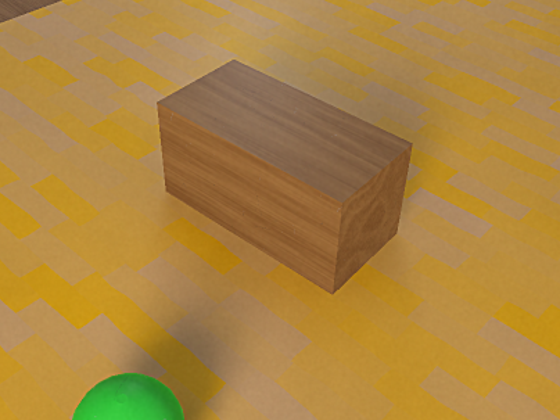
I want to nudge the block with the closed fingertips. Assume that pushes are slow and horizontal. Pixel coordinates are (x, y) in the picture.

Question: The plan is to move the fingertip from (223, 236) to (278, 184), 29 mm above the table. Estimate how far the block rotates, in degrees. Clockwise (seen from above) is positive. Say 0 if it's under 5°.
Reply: -15
